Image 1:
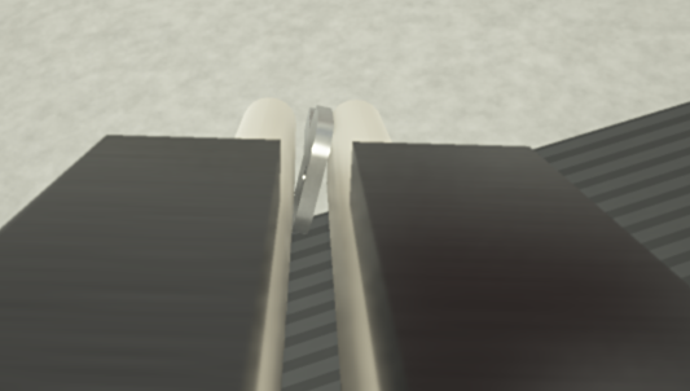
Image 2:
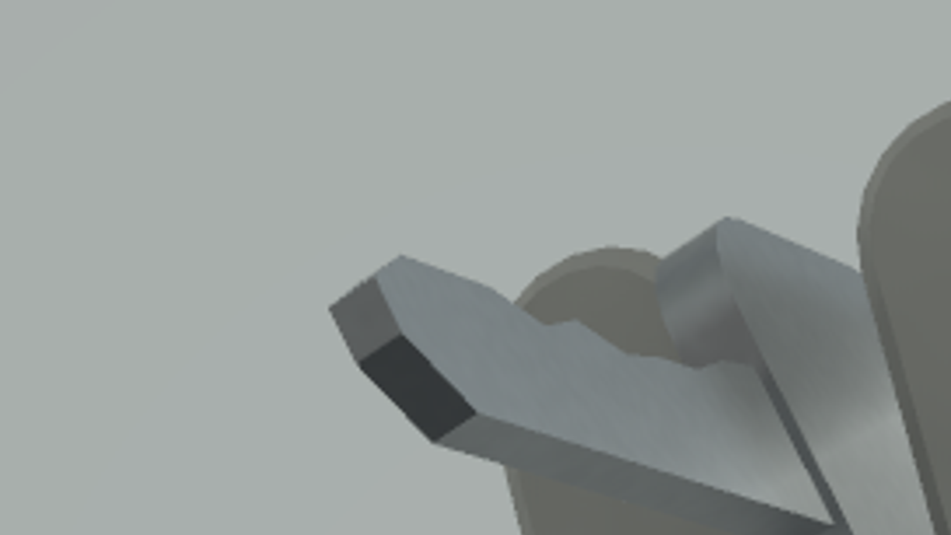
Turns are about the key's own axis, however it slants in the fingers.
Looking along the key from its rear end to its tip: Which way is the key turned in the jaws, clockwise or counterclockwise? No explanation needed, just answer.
clockwise
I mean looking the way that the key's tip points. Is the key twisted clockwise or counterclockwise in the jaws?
clockwise
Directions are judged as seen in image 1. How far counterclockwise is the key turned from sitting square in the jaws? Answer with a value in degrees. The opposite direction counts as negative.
-12
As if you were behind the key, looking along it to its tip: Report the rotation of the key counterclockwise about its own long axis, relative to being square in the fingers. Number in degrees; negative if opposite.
-12
